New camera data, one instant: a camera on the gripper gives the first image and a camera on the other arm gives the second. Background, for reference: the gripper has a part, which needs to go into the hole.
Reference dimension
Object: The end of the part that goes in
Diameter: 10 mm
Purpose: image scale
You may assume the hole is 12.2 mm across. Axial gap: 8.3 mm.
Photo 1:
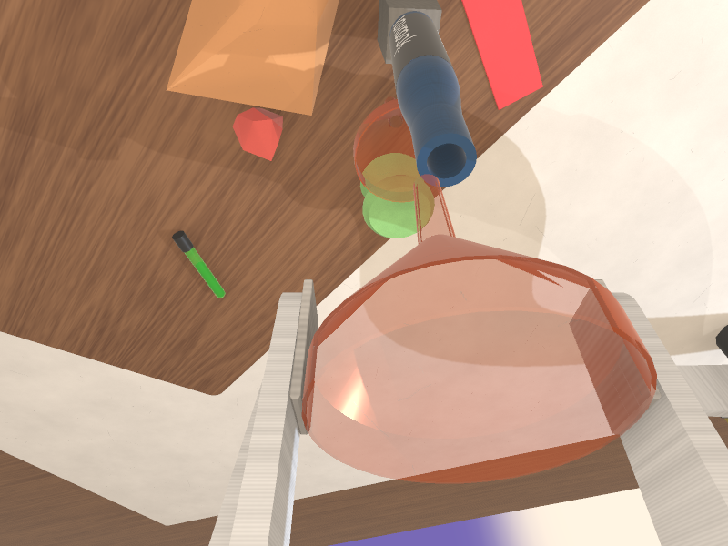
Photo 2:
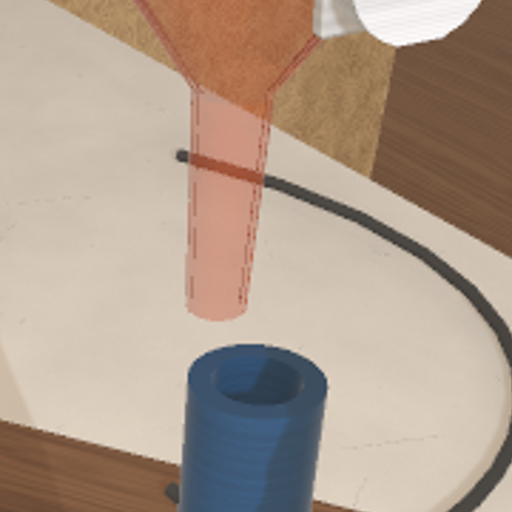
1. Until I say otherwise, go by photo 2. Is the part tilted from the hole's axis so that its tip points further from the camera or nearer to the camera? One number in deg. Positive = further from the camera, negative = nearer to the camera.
0.0
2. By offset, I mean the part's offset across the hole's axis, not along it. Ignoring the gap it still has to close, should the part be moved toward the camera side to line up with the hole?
Yes
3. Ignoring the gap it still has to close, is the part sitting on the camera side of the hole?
No
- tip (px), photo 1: (426, 185)
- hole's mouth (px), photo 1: (446, 161)
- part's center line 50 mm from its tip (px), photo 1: (450, 310)
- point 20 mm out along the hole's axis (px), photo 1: (456, 198)
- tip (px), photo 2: (215, 305)
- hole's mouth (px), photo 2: (257, 380)
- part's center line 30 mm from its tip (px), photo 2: (233, 85)
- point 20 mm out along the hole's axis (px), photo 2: (271, 244)
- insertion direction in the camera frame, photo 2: [0.00, 0.81, 0.58]
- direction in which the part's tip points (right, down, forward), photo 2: [0.00, 0.81, 0.58]
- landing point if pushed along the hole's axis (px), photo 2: (211, 359)
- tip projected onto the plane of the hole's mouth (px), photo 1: (423, 171)
